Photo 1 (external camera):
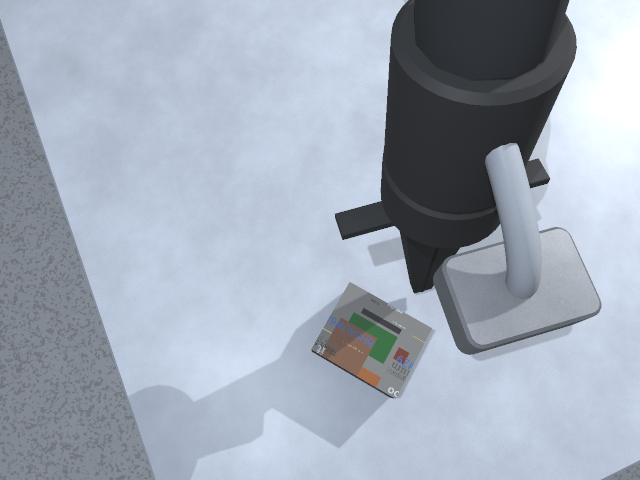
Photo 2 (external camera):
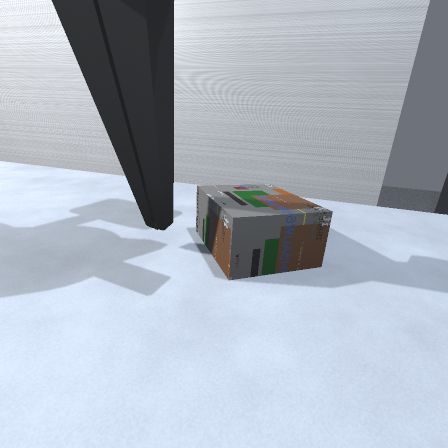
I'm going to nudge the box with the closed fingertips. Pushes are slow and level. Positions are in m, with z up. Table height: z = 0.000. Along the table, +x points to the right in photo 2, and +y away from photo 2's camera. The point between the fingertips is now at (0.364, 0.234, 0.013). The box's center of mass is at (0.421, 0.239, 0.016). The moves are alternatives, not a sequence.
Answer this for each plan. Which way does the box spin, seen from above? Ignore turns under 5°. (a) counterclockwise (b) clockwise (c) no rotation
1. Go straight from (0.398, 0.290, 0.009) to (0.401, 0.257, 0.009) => a
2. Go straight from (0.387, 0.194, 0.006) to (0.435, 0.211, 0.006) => a
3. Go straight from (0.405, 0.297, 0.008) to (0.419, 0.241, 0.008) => c
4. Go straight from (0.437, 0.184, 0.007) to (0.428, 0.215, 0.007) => c
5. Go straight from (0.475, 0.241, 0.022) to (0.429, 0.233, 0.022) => b
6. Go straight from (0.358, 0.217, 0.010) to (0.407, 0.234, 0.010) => c
